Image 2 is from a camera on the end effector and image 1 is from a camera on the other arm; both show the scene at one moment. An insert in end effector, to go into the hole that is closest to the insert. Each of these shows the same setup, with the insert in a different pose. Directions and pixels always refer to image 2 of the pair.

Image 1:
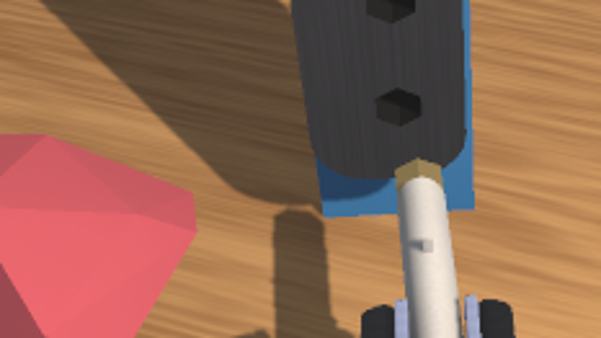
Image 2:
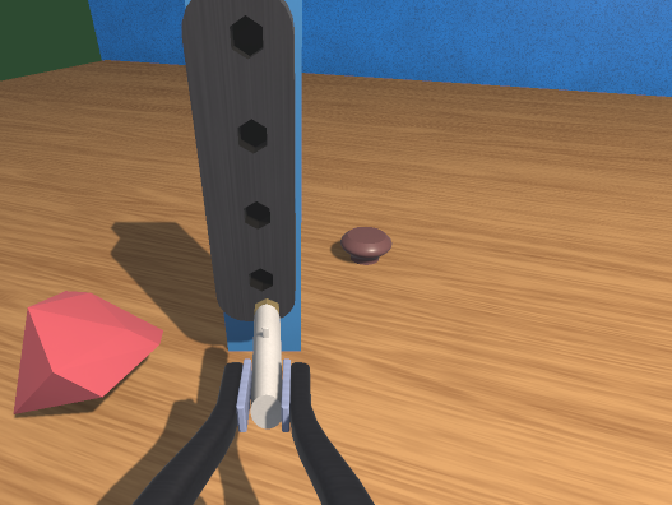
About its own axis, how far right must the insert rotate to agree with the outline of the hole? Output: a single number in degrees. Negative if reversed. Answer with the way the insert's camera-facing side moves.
+0.1
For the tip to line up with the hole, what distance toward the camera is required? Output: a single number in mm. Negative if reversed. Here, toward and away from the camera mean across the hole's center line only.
+1
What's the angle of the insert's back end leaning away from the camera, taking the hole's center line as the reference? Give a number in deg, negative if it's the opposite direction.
+1.5

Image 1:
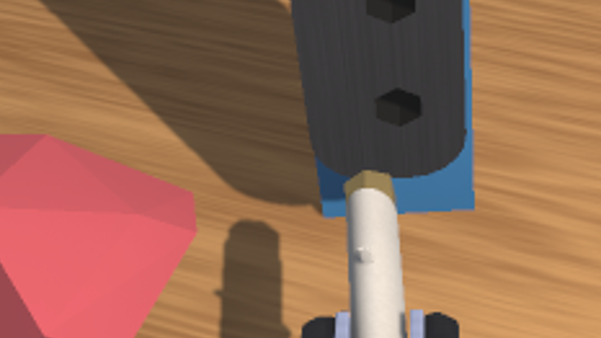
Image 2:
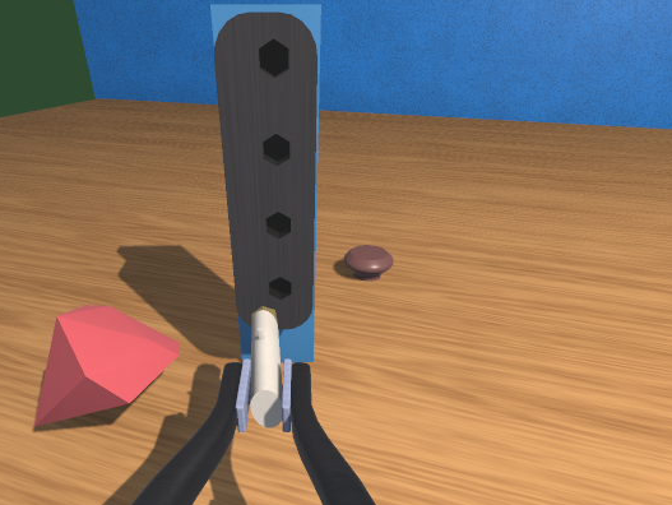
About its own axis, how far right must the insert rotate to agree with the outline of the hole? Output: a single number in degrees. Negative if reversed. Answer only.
+7.7
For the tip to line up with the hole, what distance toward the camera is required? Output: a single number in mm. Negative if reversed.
0
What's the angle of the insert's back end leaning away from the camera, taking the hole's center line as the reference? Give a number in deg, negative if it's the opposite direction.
0.0

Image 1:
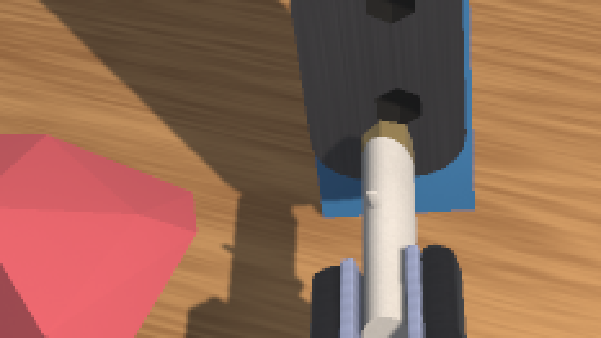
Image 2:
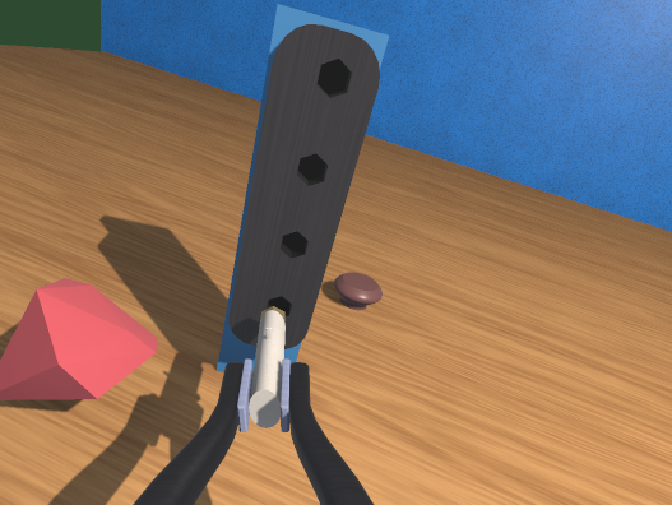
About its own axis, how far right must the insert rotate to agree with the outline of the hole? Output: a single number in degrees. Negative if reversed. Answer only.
+13.1
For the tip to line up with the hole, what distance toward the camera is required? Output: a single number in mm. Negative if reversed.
-2
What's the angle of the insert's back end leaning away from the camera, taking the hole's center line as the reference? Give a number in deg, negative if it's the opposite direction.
0.0

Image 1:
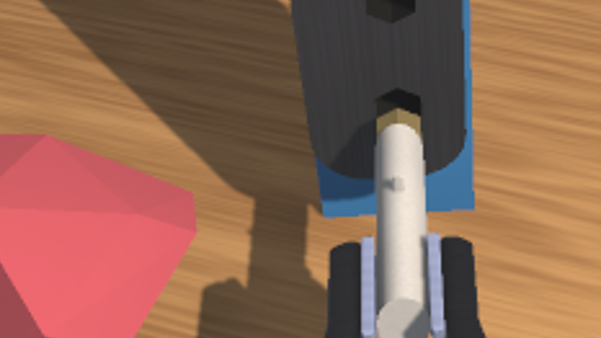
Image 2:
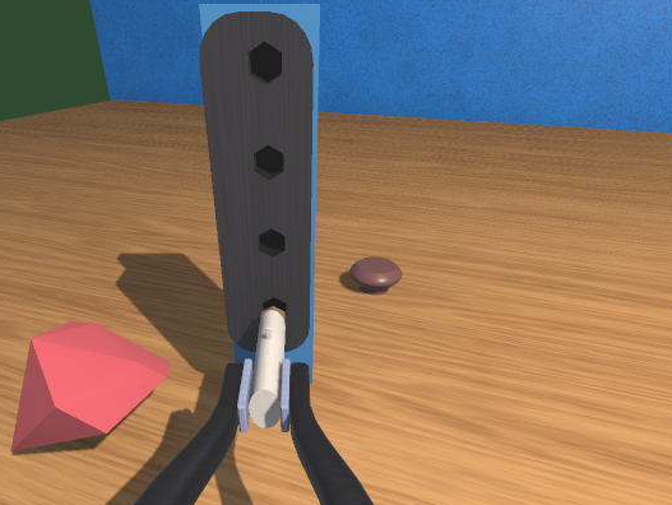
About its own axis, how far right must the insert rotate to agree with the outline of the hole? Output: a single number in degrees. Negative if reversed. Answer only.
0.0
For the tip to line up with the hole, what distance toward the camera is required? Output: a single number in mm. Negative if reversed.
0
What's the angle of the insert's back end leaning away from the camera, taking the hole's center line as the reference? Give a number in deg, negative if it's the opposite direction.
0.0

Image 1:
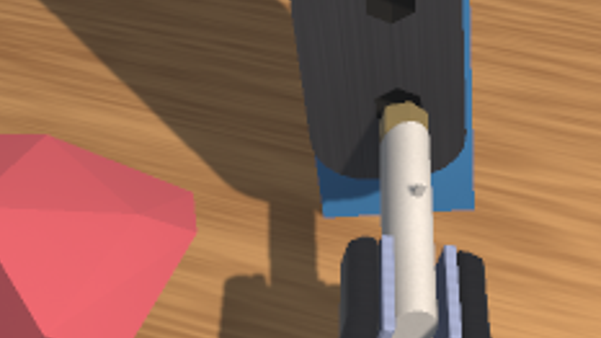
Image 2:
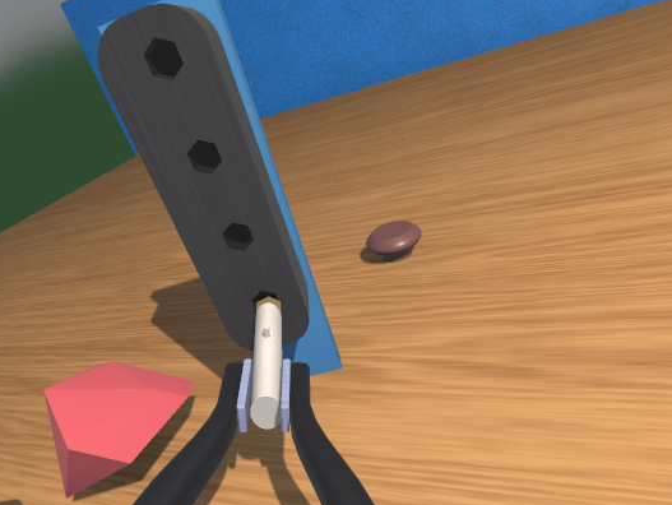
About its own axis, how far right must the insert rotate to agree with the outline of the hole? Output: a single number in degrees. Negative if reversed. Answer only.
-17.8
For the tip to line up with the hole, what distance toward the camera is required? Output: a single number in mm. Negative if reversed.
+1
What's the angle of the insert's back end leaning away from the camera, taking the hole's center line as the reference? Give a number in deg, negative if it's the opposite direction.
+7.0

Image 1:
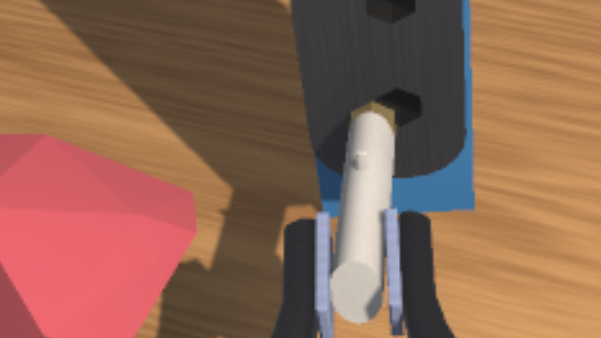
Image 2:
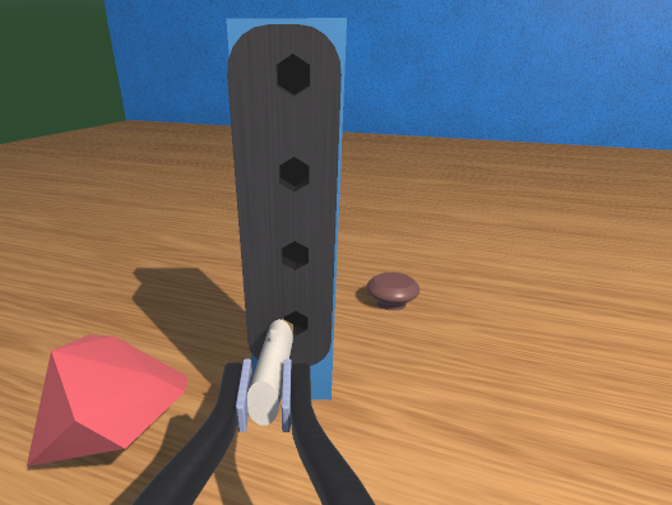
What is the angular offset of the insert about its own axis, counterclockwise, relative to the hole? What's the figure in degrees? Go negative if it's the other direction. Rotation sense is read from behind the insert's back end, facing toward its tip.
-0.3
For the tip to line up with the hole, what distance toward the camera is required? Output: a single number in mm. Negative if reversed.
+3
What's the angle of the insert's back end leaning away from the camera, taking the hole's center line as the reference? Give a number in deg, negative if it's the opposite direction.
-6.4
